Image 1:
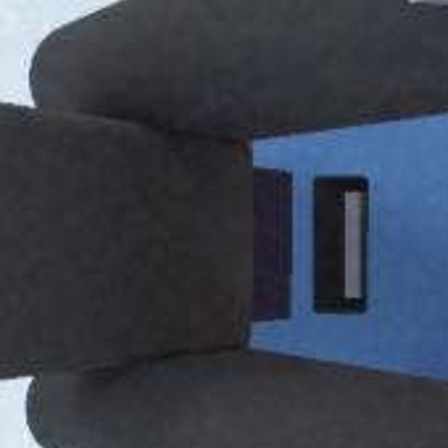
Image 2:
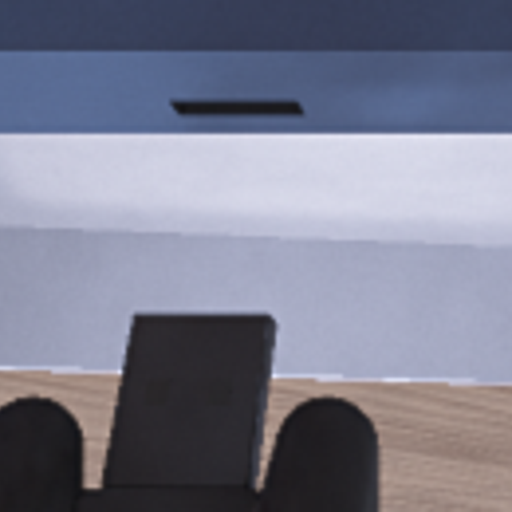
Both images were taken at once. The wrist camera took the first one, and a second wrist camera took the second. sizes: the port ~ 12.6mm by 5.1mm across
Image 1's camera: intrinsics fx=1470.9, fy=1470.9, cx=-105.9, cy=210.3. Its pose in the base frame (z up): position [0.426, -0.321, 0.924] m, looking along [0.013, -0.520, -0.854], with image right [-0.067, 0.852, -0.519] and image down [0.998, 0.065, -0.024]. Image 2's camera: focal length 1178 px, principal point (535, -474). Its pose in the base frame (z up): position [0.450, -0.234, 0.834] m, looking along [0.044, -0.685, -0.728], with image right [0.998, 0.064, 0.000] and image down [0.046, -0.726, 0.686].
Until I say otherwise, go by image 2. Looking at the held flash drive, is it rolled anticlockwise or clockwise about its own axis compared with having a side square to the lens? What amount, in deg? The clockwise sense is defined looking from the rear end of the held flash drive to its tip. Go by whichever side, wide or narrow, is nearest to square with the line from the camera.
anticlockwise, 13.2°

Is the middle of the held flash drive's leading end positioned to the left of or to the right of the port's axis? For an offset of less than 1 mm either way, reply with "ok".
ok

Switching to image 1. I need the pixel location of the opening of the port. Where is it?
(339, 244)

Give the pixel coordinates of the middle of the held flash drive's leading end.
(266, 244)

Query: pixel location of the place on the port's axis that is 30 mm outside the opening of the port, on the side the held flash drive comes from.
(202, 242)

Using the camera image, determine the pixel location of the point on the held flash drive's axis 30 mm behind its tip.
(90, 242)

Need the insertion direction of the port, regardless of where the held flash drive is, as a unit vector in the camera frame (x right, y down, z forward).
[0.58, 0.02, 0.81]

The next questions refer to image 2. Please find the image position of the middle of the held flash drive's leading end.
(206, 316)

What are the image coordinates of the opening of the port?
(237, 108)

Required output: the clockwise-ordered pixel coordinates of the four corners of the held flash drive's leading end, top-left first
(132, 312), (270, 312), (278, 320), (145, 320)

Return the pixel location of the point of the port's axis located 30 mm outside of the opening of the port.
(175, 506)

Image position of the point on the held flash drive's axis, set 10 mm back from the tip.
(184, 460)

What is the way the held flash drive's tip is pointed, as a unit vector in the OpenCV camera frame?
[0.00, -0.74, 0.67]

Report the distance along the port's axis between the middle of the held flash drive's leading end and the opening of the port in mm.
17 mm

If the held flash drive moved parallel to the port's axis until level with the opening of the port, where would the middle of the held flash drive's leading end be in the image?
(239, 109)

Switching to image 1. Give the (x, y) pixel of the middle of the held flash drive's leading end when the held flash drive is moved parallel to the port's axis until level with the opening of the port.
(337, 245)
